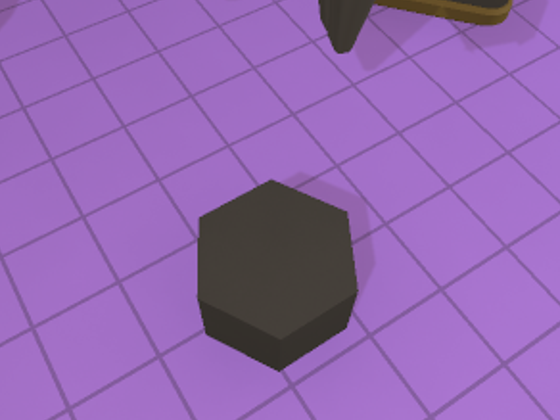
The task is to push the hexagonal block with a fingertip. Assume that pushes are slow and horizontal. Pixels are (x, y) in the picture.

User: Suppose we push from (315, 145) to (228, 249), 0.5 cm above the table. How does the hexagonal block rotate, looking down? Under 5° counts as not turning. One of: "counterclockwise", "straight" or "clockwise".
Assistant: counterclockwise
